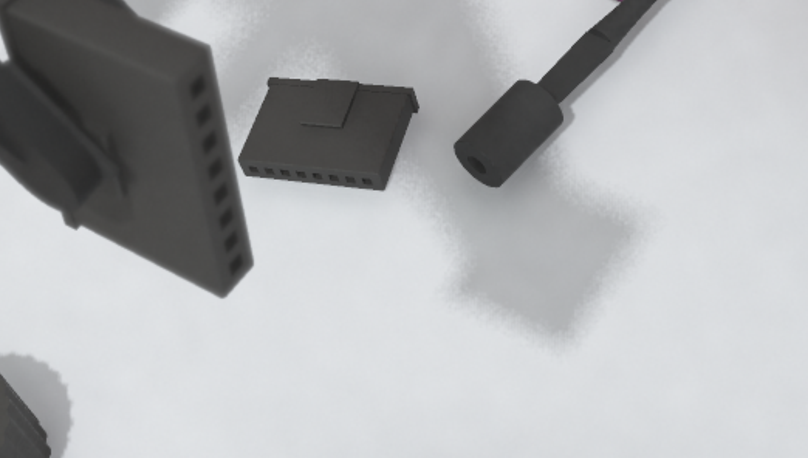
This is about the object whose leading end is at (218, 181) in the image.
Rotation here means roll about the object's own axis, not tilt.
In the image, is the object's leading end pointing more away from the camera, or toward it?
Toward
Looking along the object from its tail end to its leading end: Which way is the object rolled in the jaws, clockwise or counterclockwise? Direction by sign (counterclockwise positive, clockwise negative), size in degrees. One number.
6
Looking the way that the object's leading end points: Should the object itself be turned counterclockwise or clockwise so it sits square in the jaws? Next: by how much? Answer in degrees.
Clockwise, 6 deg
